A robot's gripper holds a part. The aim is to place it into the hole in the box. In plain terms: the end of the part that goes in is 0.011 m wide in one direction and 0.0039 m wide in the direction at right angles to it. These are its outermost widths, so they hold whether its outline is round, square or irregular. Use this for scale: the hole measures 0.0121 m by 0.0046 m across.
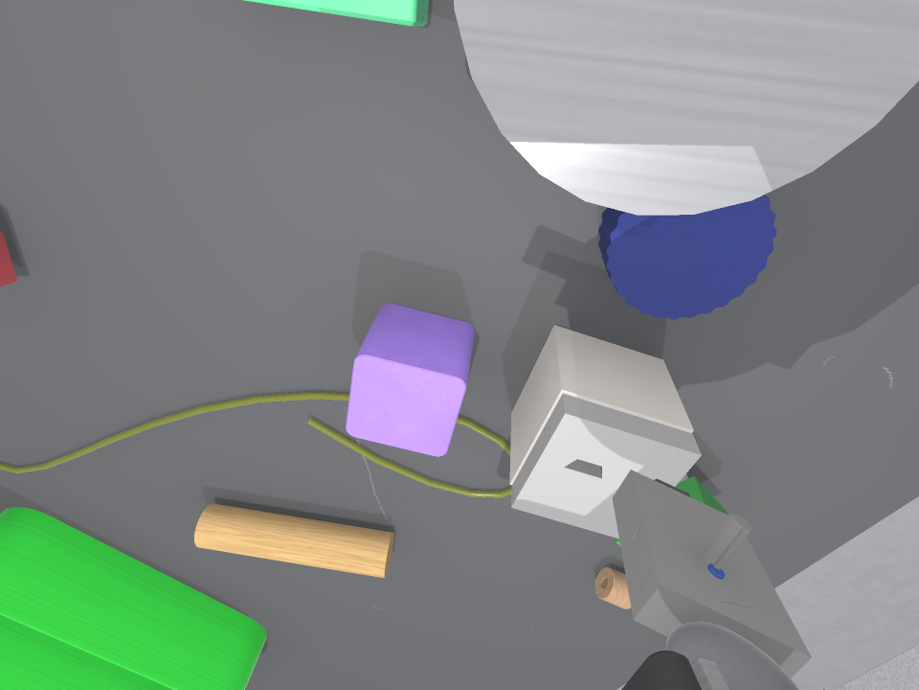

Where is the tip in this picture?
(667, 492)

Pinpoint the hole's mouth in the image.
(586, 467)

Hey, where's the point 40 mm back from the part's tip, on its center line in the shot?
(731, 669)

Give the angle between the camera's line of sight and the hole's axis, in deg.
47°

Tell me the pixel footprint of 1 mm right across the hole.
3.5

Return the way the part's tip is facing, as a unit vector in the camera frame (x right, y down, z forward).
[0.19, -0.29, 0.94]

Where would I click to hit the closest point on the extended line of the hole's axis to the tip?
(600, 563)

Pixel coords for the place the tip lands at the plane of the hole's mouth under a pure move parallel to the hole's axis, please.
(638, 399)

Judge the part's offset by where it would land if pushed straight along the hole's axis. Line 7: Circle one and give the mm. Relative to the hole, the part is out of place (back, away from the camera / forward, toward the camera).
Forward, toward the camera, 22.0 mm

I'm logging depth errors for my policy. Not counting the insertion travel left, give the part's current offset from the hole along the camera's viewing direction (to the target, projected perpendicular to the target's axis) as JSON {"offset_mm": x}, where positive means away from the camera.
{"offset_mm": -22.0}

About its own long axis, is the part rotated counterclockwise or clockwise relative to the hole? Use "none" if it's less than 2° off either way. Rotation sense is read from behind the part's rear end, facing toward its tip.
clockwise

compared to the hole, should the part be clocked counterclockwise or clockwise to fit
counterclockwise

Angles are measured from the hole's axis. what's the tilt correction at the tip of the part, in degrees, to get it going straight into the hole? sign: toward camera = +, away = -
+16°
